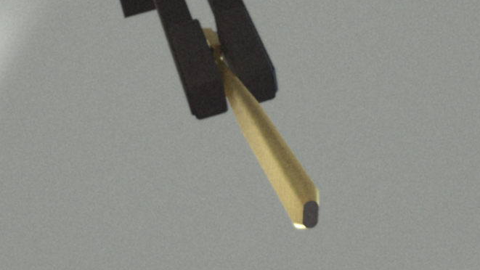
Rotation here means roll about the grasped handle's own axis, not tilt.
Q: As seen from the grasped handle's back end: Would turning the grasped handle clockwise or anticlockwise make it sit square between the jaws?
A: Clockwise

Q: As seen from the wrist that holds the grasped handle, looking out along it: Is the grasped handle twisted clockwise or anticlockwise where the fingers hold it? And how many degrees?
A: Anticlockwise, 15 degrees

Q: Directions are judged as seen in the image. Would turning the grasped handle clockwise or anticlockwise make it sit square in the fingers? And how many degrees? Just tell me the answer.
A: Anticlockwise, 15 degrees

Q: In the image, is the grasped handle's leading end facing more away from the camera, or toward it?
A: Toward

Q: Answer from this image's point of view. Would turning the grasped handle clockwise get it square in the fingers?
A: No
